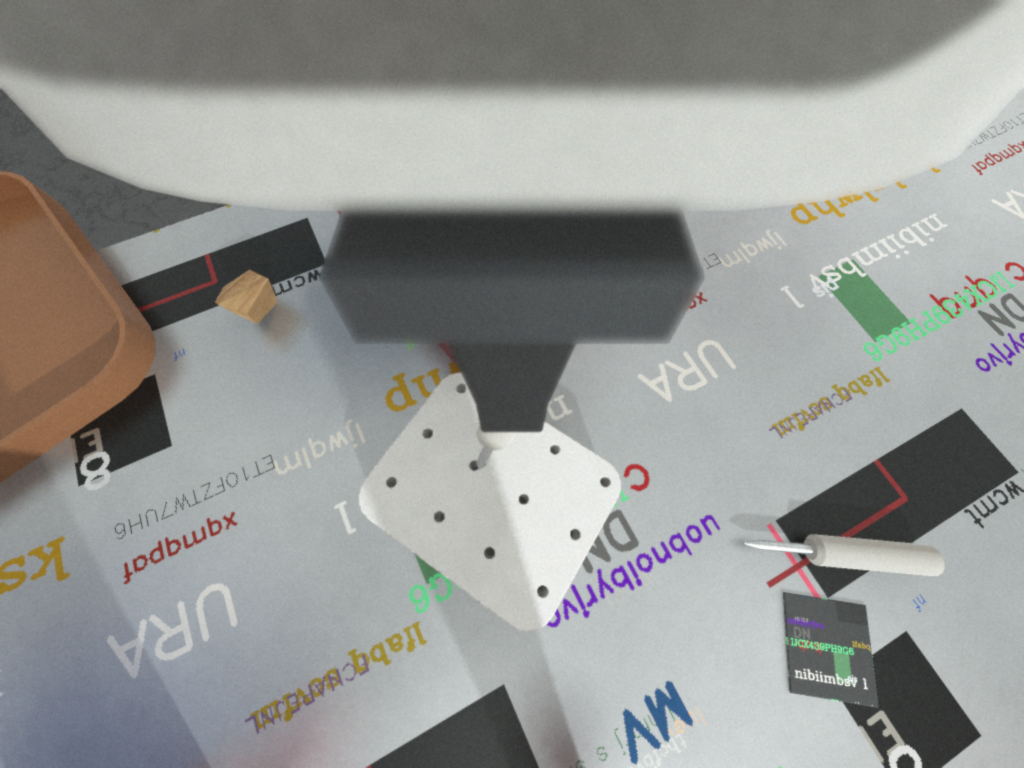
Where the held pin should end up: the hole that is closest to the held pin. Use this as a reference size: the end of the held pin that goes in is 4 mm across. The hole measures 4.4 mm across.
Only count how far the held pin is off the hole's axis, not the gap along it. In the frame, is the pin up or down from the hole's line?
It's down from the line in the frame.
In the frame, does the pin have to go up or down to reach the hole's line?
It has to go up in the frame.
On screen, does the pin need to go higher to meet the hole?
Yes
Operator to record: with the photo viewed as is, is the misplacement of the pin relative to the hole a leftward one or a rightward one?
Rightward
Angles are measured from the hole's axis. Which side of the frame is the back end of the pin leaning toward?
Right
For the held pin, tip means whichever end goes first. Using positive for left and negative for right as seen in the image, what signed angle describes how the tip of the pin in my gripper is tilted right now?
13°
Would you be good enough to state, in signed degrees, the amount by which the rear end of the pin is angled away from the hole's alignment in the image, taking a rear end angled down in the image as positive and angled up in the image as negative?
-16°
